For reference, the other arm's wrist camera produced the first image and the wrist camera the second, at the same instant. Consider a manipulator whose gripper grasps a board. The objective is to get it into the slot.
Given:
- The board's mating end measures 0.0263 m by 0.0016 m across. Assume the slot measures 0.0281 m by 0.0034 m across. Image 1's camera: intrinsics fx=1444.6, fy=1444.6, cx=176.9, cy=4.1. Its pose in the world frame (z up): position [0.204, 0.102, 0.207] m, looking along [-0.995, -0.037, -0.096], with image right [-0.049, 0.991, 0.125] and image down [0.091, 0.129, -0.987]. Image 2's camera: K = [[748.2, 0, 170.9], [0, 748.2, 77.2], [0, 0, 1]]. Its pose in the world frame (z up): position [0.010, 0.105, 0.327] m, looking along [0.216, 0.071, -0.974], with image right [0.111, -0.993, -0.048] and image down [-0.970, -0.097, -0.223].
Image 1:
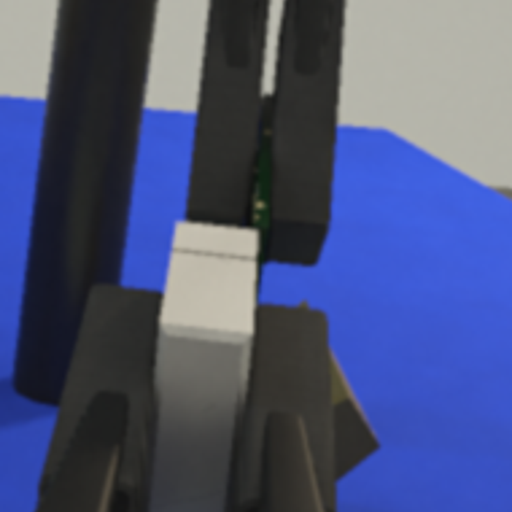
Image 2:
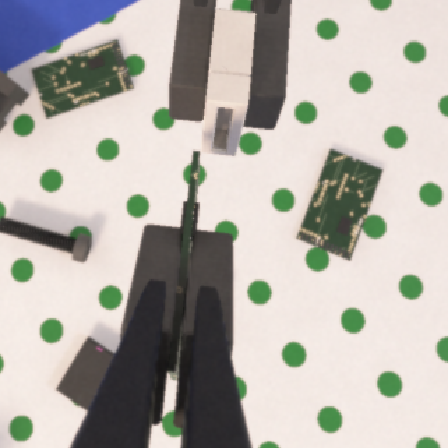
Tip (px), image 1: (249, 320)
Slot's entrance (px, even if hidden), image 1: (203, 353)
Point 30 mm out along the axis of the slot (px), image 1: (215, 238)
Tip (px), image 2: (195, 169)
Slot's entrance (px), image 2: (222, 131)
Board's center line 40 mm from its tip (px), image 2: (176, 349)
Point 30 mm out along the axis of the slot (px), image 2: (209, 257)
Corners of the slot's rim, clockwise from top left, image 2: (218, 107), (233, 109), (225, 151), (211, 150)
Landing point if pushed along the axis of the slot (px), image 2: (200, 129)
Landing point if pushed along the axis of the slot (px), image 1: (246, 362)
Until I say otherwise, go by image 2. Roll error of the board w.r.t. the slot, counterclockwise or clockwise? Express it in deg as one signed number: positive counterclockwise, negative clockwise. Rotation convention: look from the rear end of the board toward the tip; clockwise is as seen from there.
1
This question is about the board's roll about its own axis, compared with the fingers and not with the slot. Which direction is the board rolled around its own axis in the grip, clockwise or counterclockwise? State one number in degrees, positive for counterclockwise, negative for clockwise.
2
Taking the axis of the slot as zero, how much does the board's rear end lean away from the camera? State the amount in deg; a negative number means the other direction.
0
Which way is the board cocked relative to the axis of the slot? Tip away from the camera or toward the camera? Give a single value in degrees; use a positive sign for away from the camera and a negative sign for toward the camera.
0
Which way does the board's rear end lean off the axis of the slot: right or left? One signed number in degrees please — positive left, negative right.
0
